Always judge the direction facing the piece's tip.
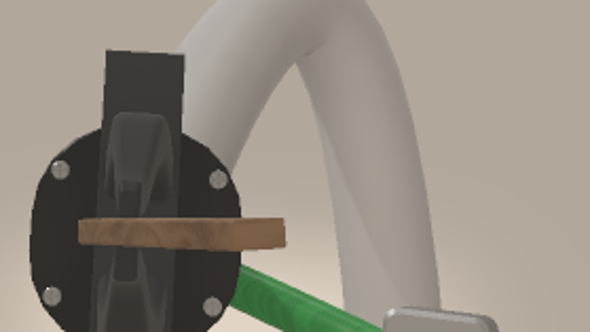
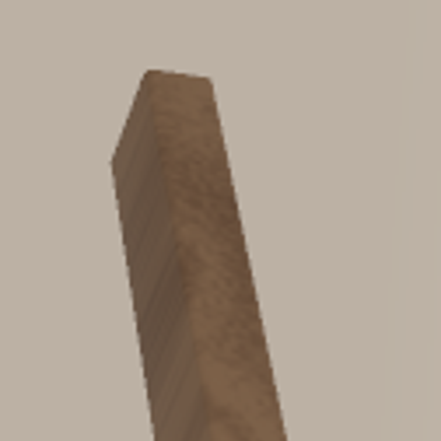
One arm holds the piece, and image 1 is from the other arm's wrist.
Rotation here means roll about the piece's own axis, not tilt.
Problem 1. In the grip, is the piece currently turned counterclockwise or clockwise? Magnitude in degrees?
7° counterclockwise

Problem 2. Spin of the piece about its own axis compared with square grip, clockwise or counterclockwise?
Counterclockwise
